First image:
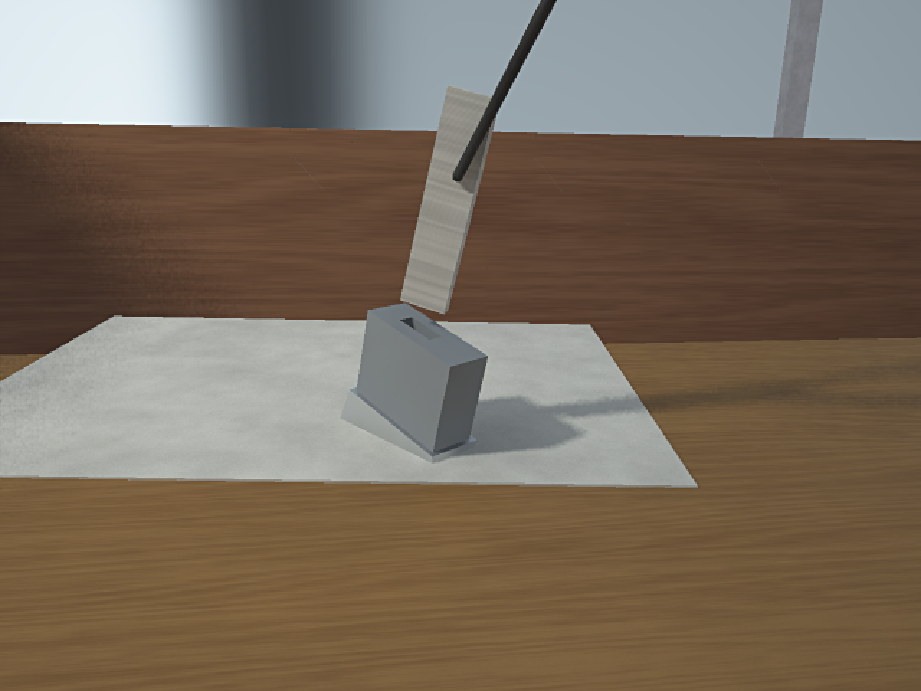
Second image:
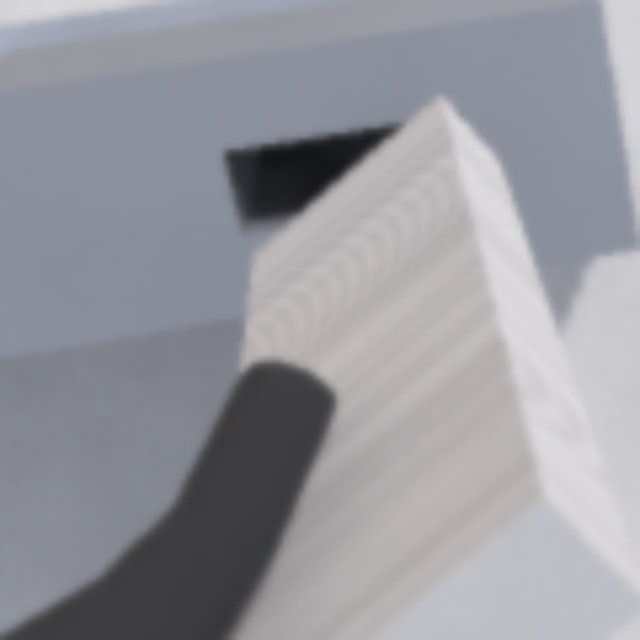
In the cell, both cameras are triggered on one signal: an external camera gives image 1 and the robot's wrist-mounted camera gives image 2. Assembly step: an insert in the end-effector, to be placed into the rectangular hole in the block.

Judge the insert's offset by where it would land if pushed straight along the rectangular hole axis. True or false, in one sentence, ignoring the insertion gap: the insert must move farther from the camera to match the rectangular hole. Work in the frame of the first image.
False, it must not move farther from the camera.
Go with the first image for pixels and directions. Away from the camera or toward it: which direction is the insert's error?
Away from the camera.
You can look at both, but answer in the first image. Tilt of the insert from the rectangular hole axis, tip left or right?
Left
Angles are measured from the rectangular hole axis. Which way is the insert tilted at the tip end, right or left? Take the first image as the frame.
Left
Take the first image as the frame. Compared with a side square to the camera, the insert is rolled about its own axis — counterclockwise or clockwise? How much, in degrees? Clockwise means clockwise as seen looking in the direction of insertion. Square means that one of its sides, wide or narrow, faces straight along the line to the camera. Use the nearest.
13.0° clockwise
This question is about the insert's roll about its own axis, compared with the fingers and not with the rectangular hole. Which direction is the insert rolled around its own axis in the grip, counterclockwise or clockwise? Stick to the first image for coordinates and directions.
Clockwise
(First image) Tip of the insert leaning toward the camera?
Yes
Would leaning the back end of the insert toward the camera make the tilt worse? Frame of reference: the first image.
No
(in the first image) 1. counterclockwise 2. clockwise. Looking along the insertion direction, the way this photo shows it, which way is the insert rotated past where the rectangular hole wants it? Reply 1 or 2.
1
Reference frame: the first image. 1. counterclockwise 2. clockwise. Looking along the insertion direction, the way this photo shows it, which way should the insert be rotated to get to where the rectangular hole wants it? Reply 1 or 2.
2
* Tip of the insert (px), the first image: x=424, y=304
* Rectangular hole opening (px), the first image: x=420, y=328
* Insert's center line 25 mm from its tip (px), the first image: x=436, y=253
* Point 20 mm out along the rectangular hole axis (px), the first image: x=427, y=288
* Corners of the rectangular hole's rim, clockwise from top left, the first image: x=399, y=319, x=412, y=317, x=441, y=336, x=429, y=339
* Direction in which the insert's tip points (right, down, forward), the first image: [-0.23, 0.89, 0.39]
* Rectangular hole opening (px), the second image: x=352, y=174
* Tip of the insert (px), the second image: x=376, y=207
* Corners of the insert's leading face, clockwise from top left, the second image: x=253, y=254, x=440, y=94, x=498, y=160, x=314, y=316
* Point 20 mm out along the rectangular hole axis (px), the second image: x=351, y=211
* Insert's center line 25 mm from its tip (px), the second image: x=384, y=285
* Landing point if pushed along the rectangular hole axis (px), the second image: x=375, y=187
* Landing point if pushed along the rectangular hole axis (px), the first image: x=420, y=326
